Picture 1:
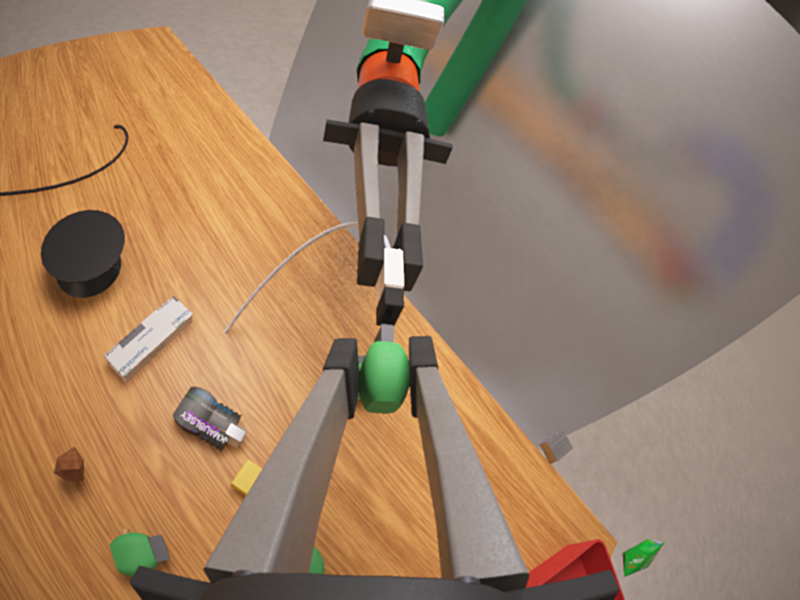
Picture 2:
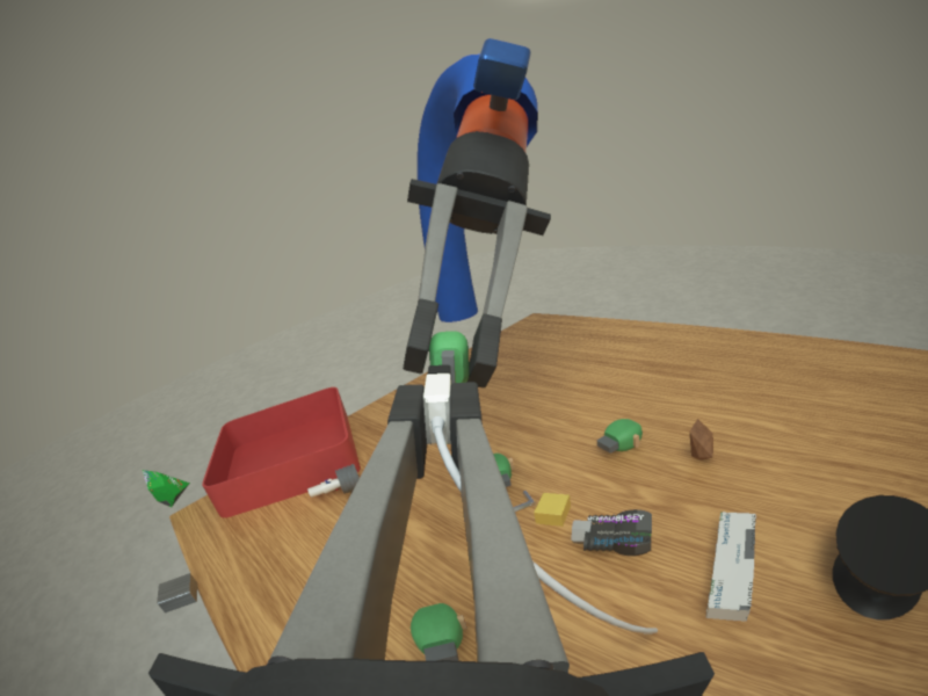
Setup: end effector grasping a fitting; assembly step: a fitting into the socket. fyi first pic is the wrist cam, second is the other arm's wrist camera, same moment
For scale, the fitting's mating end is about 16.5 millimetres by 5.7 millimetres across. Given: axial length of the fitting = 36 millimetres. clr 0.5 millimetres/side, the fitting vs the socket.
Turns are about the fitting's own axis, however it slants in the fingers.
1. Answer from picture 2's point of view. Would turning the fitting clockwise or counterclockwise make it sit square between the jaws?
clockwise

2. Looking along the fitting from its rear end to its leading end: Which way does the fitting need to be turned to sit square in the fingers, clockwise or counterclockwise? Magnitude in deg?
16.3° counterclockwise

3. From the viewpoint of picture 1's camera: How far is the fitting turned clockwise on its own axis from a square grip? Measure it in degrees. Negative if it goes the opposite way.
16.3
